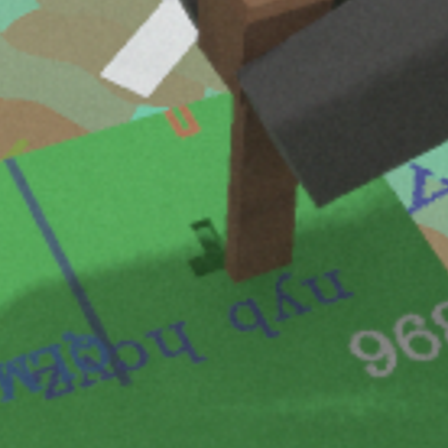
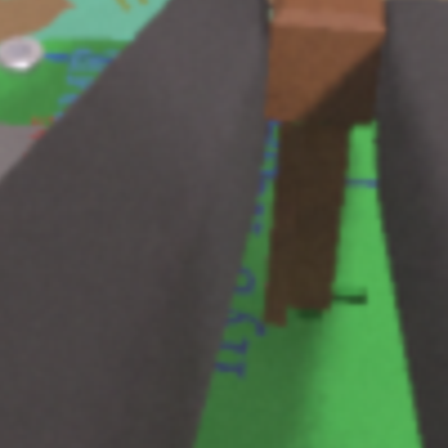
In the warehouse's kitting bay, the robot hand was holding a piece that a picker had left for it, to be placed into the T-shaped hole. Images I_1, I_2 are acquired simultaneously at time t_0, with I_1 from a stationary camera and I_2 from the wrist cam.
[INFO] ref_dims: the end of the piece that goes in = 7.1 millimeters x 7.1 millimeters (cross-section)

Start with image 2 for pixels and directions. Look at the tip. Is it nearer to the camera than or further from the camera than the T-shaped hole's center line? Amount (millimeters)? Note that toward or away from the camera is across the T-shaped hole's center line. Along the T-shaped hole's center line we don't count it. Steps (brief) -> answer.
Image 2: tip at (297, 301), T-shaped hole at (333, 293)
Image 1: tip at (248, 253), T-shaped hole at (212, 244)
Let g be the gap along the axis, d the offset away from image 2's camera, and s the offset to the right in image 2
s ≈ -3.8 mm
In image 2 it looks -1.1 mm out along the axis: 0.66 g + 0.75 d + 0.01 s = -1.1
In image 1 it looks -0.7 mm out along the axis: 0.64 g - 0.39 d + 0.66 s = -0.7
Solving: g = 1.3 mm, d = -2.5 mm
So: 2.5 mm nearer
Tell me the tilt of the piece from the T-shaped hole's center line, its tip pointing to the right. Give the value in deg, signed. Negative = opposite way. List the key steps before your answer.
Tip at (297, 301)
30 mm back along its center line: (320, 82)
If it were straight, that would be at (304, 80)
The difference has a component of 15.7 px to the right
At about 10.54 px/mm, that's 15.7 / 10.54 = 1.5 mm
Its rear end leans asin(1.5 / 30) = 3° that way, so its tip points to the left
So: -3
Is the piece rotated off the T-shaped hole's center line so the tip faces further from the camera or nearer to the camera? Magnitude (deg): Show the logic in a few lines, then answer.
Tip at (297, 301)
30 mm back along its center line: (320, 82)
If it were straight, that would be at (304, 80)
The difference has a component of 0.3 px nearer to the camera
At about 6.99 px/mm, that's 0.3 / 6.99 = 0.0 mm
Its rear end leans asin(0.0 / 30) = 0° that way
So: 0°
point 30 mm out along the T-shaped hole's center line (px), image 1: (228, 57)
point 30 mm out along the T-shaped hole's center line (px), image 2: (344, 75)
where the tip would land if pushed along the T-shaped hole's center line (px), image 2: (297, 310)
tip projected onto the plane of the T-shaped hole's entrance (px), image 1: (247, 261)
